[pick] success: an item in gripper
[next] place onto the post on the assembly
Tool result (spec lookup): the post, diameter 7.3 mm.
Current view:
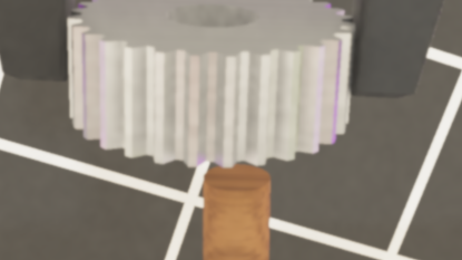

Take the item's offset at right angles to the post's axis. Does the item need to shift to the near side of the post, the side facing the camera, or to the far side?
far
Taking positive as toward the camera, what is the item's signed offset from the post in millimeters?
+6 mm
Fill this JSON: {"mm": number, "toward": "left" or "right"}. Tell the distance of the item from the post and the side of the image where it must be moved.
{"mm": 3, "toward": "right"}
